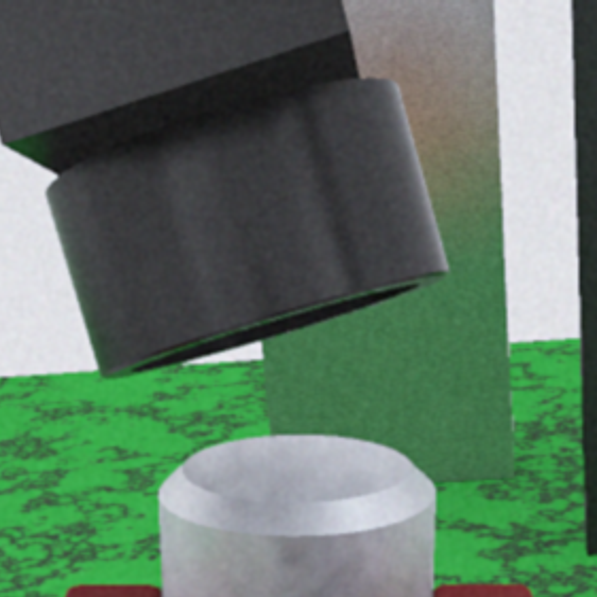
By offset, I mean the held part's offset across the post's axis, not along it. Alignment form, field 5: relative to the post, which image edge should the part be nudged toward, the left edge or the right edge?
Right edge
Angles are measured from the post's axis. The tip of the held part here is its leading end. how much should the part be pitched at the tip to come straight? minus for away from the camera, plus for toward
-15°
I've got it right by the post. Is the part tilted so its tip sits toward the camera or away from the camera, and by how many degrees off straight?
Tip toward the camera, 15°
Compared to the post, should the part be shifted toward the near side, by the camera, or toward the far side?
Toward the far side, 1.1 mm.
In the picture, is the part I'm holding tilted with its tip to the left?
No
